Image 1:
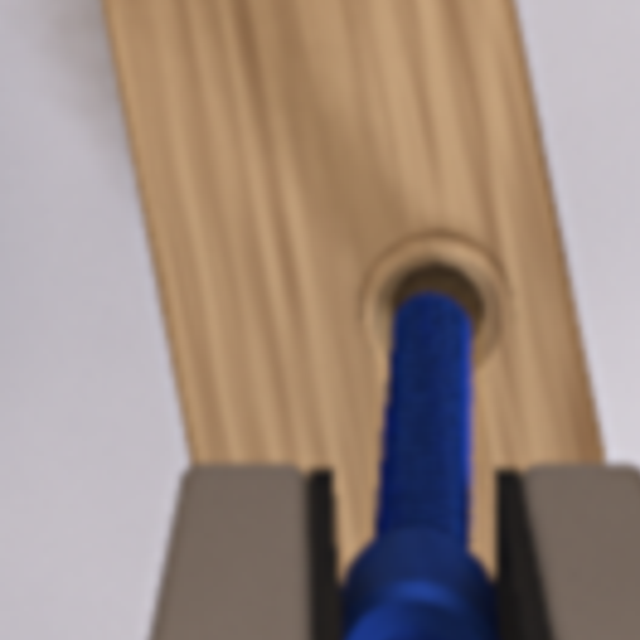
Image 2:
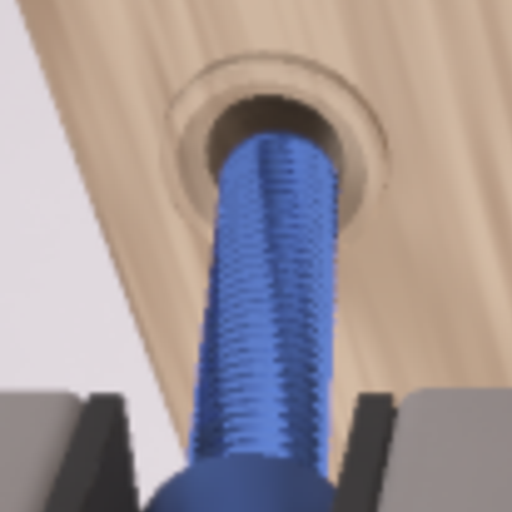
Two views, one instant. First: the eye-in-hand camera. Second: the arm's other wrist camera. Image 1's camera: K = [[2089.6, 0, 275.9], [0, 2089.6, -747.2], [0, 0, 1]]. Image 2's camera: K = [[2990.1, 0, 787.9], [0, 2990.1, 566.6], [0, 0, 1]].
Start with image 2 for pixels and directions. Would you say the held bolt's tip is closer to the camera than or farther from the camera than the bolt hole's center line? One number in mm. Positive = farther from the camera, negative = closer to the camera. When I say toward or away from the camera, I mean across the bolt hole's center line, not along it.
-0.4
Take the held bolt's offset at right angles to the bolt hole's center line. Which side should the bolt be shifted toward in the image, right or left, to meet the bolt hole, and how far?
Left, 0.7 mm
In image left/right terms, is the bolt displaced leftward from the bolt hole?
No
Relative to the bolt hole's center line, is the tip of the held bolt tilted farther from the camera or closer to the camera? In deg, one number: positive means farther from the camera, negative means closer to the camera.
2
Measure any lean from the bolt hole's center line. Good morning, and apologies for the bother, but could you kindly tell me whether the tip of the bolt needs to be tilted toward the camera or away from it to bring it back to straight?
Toward
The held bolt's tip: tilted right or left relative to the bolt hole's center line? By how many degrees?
left, 5 degrees
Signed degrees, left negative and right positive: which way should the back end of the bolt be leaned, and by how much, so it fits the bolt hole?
-5°
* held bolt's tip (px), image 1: (431,330)
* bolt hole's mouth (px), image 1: (438,318)
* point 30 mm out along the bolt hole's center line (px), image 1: (465,491)
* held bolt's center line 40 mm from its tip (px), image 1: (420,581)
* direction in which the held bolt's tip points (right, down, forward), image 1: [0.10, 0.03, 1.00]
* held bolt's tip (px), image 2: (280,182)
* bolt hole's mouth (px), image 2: (272,168)
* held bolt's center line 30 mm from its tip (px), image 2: (261,418)
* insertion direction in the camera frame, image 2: [-0.01, -0.57, 0.82]
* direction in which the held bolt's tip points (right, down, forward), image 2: [-0.10, -0.56, 0.82]
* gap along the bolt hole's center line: 2.2 mm
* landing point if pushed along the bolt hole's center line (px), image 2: (284,167)
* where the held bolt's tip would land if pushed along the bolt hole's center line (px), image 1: (429,319)
